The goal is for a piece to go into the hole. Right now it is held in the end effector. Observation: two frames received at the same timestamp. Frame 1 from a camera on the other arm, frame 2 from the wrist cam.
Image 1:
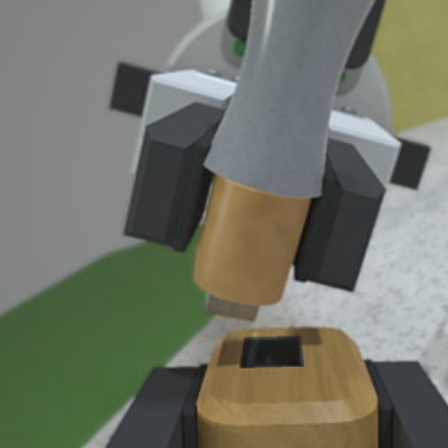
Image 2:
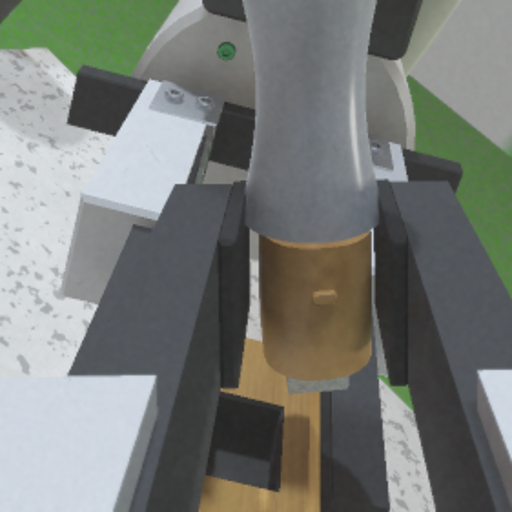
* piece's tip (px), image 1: (229, 302)
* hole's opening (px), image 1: (272, 350)
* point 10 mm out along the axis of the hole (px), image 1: (271, 293)
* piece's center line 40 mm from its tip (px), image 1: (294, 59)
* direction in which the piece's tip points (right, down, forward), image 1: [-0.26, 0.94, 0.21]
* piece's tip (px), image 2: (313, 366)
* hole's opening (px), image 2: (244, 437)
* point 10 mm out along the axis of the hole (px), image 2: (263, 375)
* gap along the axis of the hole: 0.99 cm
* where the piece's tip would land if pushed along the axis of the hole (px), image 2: (294, 426)
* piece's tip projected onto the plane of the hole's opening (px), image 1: (231, 360)

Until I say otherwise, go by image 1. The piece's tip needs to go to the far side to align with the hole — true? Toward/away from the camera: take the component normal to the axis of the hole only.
yes

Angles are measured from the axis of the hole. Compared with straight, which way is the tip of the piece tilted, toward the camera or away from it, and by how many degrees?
Away from the camera, 9°

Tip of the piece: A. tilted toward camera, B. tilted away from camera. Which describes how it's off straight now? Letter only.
B

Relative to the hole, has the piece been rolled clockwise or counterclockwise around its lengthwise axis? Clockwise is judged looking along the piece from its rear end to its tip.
counterclockwise

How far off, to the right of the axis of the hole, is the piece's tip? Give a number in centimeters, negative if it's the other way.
-0.69

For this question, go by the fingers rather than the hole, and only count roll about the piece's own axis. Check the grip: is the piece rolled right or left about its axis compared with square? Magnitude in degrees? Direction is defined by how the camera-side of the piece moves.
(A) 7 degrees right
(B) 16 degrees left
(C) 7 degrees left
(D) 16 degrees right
A
